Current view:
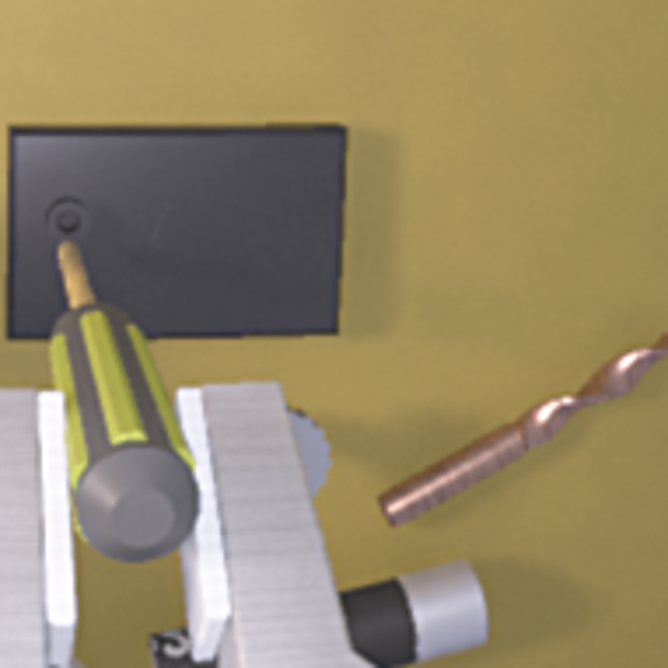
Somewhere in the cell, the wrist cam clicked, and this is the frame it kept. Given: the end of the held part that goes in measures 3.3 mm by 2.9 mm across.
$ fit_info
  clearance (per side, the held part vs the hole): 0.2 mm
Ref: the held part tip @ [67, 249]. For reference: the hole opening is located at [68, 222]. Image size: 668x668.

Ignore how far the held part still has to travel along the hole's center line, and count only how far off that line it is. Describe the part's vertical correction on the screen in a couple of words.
Move it up
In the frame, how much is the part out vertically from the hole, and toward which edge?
4.3 mm, toward the bottom edge
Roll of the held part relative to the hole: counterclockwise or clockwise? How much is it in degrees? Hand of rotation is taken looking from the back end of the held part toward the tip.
Unclear from this view: probably between 24.0° clockwise and 20.0° counterclockwise. I'd look again from closer, or from another side.
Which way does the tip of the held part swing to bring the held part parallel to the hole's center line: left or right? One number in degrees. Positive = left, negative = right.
0.7
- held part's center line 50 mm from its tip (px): [88, 323]
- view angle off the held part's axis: 11.9°
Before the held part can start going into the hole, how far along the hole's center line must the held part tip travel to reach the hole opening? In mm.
Hard to tell when looking along the axis: probably 0 to 10 mm. A look from the side would settle it.
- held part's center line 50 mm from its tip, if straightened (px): [93, 323]
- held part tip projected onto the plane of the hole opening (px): [66, 246]
